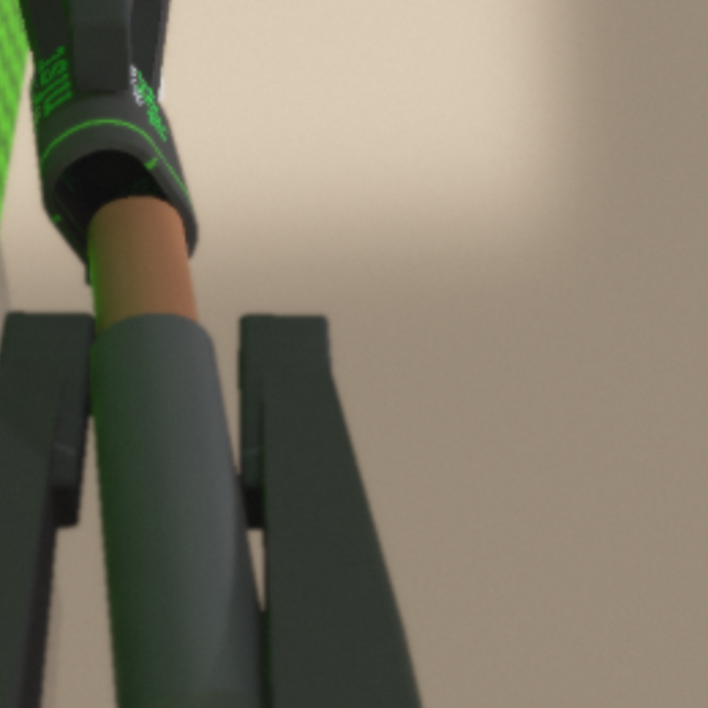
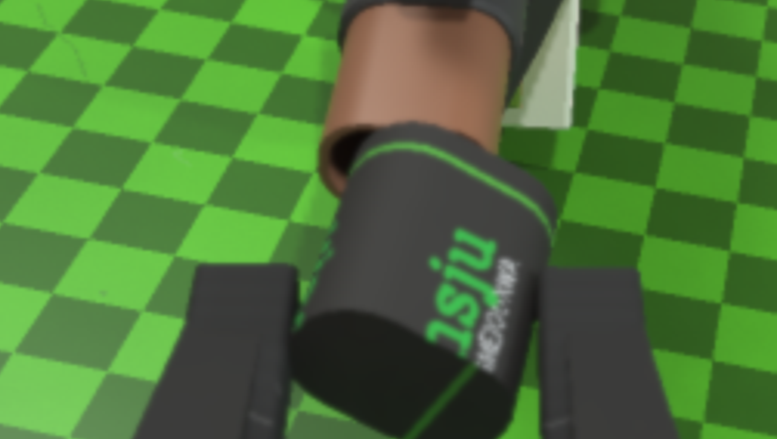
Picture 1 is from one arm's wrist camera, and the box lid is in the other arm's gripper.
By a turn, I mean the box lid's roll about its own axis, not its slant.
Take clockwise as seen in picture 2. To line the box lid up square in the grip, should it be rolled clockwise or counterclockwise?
Counterclockwise
